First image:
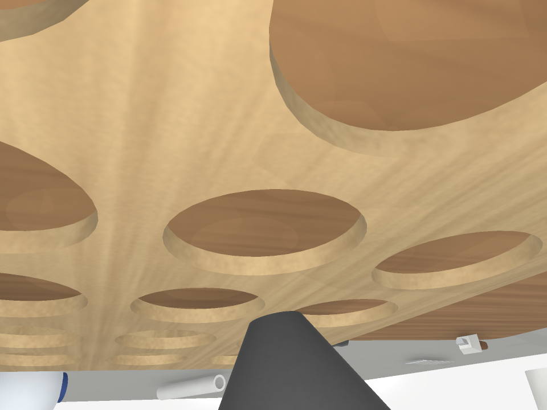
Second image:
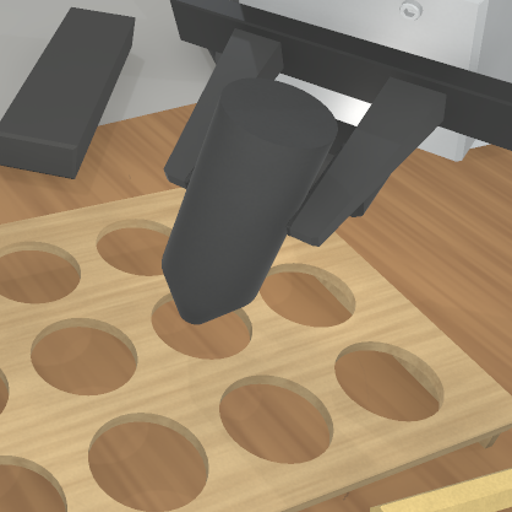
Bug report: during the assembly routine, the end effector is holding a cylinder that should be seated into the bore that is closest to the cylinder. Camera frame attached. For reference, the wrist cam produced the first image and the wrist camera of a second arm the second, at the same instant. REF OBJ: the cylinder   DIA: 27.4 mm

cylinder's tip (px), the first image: (275, 319)
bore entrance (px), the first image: (266, 241)
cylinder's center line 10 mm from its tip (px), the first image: (289, 387)
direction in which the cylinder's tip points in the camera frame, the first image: [-0.20, -0.85, 0.50]
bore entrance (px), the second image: (201, 322)
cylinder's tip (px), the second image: (193, 313)
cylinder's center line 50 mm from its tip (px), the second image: (252, 174)
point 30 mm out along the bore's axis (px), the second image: (220, 243)
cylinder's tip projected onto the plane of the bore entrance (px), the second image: (187, 338)
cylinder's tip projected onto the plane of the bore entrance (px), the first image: (271, 261)
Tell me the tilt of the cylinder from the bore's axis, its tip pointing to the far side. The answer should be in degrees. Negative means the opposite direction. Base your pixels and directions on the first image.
1
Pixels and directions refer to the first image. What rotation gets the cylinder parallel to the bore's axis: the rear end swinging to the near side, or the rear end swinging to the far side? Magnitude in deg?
far side, 1 degree
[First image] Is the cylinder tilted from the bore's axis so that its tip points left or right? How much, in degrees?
left, 8 degrees
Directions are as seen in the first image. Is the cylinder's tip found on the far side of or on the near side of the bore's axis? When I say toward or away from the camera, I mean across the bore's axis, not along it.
far side
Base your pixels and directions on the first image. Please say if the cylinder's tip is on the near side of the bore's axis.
no
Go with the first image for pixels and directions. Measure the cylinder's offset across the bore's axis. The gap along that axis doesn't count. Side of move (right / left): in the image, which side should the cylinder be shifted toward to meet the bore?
Left
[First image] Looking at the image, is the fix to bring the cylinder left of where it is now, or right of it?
The fix is to bring it left.
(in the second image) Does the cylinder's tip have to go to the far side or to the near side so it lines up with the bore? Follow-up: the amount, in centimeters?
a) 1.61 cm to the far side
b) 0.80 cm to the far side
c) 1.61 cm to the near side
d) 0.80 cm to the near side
b
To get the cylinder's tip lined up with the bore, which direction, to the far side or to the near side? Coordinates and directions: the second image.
far side
